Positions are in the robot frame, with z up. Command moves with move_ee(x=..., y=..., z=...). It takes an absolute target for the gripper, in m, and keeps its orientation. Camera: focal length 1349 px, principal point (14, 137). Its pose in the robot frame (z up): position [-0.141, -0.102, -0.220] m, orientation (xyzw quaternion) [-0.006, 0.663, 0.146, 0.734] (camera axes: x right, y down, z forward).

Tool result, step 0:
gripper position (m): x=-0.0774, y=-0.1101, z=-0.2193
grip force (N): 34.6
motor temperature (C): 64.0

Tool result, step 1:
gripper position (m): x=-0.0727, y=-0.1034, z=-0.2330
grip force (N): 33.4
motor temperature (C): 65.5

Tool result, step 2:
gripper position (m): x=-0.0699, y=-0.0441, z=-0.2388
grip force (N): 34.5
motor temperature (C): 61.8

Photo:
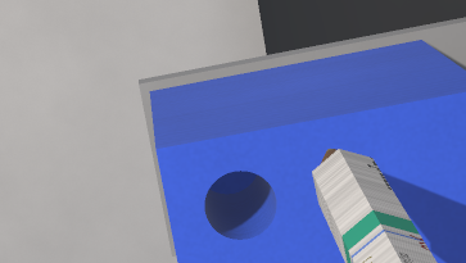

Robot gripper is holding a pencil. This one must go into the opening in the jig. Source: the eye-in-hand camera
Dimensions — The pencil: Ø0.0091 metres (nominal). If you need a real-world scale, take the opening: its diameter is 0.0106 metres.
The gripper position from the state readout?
x=-0.0699, y=-0.0441, z=-0.2388
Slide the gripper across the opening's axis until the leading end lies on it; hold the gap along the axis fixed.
move_ee(x=-0.0699, y=-0.0355, z=-0.2258)
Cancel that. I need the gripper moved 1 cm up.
move_ee(x=-0.0699, y=-0.0441, z=-0.2288)
